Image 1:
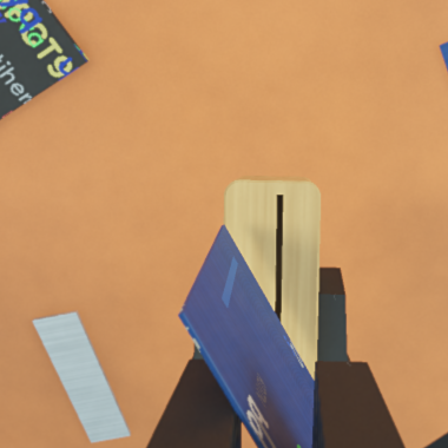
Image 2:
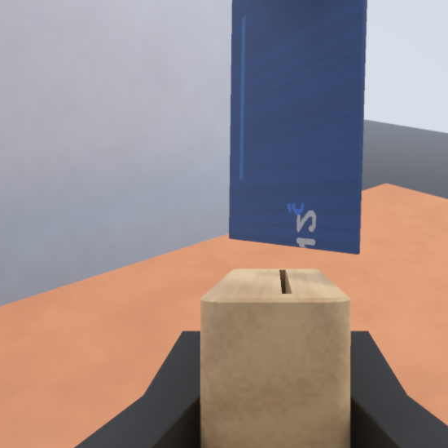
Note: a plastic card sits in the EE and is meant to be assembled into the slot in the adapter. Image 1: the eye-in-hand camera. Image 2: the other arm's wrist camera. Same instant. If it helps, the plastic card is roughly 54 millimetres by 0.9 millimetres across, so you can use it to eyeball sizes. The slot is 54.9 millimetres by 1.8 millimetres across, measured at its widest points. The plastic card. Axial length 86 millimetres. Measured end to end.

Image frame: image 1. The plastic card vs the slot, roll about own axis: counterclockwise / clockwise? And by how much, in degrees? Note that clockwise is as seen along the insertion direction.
counterclockwise, 30°
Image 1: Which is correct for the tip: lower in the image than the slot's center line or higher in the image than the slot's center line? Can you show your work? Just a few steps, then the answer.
Tip at [274, 314], slot at [278, 296]
Gap along the axis ≈ 7.9 mm
Pushed straight in, it lands at [274, 308]
Its miss has a component of 11.8 px toward the bottom of the picture
Scale that way ≈ 3.62 px/mm
Offset = 11.8 / 3.62 = 3.3 mm
So: lower
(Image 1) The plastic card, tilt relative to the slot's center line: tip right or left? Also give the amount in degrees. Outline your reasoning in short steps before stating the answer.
Tip at [274, 314]
50 mm back along its center line: [276, 384]
If it were straight, that would be at [271, 375]
The difference has a component of 4.9 px right
At about 5.29 px/mm, that's 4.9 / 5.29 = 0.9 mm
Its back end leans asin(0.9 / 50) = 1° that way, so its tip points left
So: left, 1°
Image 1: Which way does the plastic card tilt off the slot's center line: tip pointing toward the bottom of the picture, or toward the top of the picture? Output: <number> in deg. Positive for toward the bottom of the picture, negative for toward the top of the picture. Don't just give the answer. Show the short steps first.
Tip at [274, 314]
50 mm back along its center line: [276, 384]
If it were straight, that would be at [271, 375]
The difference has a component of 9.0 px toward the bottom of the picture
At about 5.1 px/mm, that's 9.0 / 5.1 = 1.8 mm
Its back end leans asin(1.8 / 50) = 2° that way, so its tip points toward the top of the picture
So: -2
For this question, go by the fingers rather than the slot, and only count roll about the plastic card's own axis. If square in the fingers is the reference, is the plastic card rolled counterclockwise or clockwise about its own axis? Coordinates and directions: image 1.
counterclockwise
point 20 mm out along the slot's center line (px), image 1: [278, 313]
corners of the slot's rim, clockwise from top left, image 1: [276, 196], [283, 196], [280, 391], [273, 391]
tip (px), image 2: [280, 245]
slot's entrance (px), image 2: [284, 278]
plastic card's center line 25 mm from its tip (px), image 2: [282, 132]
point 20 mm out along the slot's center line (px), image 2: [284, 192]
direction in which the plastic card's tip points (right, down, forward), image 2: [-0.02, 1.00, 0.06]
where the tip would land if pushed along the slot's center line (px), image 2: [280, 280]
